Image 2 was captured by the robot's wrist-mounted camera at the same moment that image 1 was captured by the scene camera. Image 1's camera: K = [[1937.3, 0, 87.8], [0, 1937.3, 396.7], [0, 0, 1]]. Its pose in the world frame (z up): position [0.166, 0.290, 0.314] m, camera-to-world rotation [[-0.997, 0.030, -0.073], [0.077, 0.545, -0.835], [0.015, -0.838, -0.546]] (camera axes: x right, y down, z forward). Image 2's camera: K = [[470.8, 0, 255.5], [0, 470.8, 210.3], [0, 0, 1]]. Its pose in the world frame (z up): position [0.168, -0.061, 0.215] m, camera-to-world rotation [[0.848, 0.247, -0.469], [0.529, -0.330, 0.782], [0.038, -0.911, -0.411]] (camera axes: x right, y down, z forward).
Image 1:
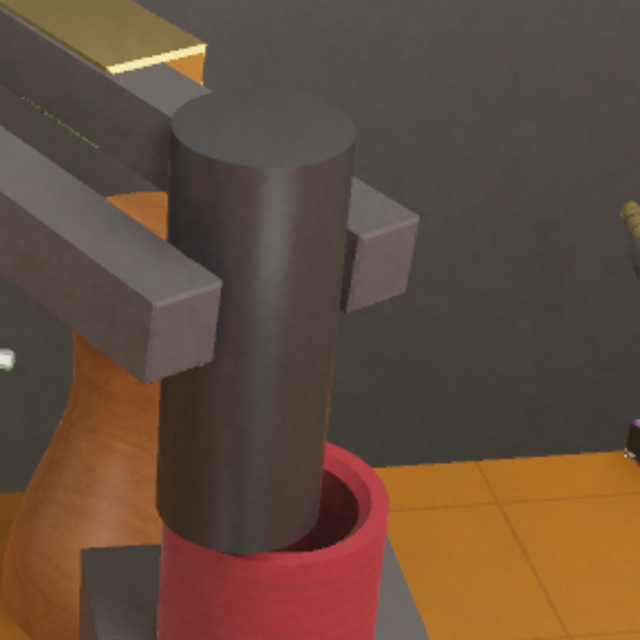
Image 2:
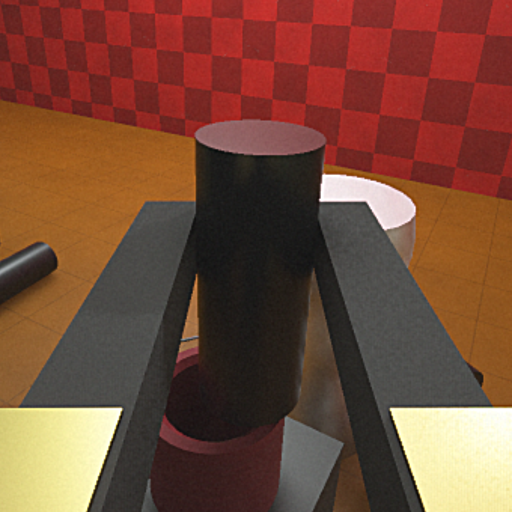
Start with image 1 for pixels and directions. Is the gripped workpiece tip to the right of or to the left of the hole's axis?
left

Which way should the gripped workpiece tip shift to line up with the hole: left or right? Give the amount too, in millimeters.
right, 6.6 mm

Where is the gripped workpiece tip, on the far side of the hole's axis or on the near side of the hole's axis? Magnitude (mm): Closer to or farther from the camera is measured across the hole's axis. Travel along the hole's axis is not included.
near side, 6.7 mm

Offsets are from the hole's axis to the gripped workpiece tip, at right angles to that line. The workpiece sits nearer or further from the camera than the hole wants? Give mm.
Nearer, 6.7 mm.
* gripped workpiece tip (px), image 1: [237, 503]
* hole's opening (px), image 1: [276, 495]
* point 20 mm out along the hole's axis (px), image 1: [284, 399]
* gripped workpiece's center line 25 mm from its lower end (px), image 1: [245, 380]
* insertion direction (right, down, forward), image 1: [-0.01, 0.84, 0.55]
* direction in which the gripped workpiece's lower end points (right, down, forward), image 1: [-0.01, 0.84, 0.55]
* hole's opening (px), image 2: [215, 391]
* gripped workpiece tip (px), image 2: [249, 384]
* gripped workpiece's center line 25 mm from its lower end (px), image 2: [253, 310]
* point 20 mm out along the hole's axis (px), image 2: [216, 333]
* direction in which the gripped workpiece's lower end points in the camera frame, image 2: [-0.04, 0.91, 0.41]
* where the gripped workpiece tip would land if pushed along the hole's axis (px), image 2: [249, 391]
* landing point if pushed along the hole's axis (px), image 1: [236, 514]
